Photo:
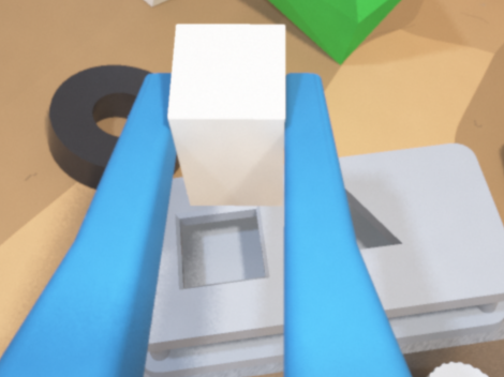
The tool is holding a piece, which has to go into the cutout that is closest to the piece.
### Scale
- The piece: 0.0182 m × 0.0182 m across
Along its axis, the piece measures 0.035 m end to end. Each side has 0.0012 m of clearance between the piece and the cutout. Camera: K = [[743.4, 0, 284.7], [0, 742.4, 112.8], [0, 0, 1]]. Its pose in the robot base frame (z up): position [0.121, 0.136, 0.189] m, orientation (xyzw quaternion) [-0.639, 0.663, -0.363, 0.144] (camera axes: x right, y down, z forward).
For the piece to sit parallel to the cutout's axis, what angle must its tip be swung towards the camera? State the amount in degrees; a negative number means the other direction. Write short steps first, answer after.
Tip at (238, 164)
30 mm back along its center line: (230, 86)
If it were straight, that would be at (226, 59)
The difference has a component of 24.8 px closer to the camera
At about 4.18 px/mm, that's 24.8 / 4.18 = 5.9 mm
Its back end leans asin(5.9 / 30) = 11° that way, so its tip points farther from the camera
Answer: 11

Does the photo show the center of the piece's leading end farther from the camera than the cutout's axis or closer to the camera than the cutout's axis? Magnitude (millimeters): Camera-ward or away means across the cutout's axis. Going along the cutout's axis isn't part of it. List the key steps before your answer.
Tip at (238, 164), cutout at (220, 244)
Gap along the axis ≈ 45.6 mm
Pushed straight in, it lands at (250, 275)
Its miss has a component of 35.0 px closer to the camera
Scale that way ≈ 3.46 px/mm
Offset = 35.0 / 3.46 = 10.1 mm
Answer: 10.1 mm closer

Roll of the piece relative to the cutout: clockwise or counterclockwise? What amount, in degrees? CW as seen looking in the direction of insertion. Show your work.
Across its tip, its midline runs from (193, 164) to (282, 164)
Matched to the cutout, that would run from (193, 169) to (282, 158)
So it's rolled about 8° clockwise
Answer: 8° clockwise

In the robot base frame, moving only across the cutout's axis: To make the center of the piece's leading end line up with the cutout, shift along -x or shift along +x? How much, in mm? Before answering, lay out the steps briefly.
Move right ≈ -6.4 mm, along [0.02, -0.96, 0.29]
Move farther from the camera ≈ 10.1 mm, along [1.00, 0.02, -0.01]
x: -6.4 × 0.02 + 10.1 × 1.0 = 10.0 mm
Answer: 10.0 mm +x

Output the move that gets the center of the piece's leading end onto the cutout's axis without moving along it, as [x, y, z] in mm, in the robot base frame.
[10.0, 6.3, -1.9]

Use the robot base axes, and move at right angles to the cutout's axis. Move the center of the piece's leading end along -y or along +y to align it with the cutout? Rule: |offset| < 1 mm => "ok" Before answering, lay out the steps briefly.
Move right ≈ -6.4 mm, along [0.02, -0.96, 0.29]
Move farther from the camera ≈ 10.1 mm, along [1.00, 0.02, -0.01]
y: -6.4 × -0.96 + 10.1 × 0.02 = 6.3 mm
Answer: +y

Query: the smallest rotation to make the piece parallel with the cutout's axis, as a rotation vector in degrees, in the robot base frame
[0, 11, -3]

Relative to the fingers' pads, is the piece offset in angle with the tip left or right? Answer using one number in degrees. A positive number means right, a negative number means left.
-1

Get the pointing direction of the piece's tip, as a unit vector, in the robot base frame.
[0.20, -0.29, -0.94]
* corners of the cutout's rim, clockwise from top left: (178, 216), (255, 206), (265, 274), (182, 285)
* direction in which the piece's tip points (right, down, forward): [-0.01, 0.50, 0.87]
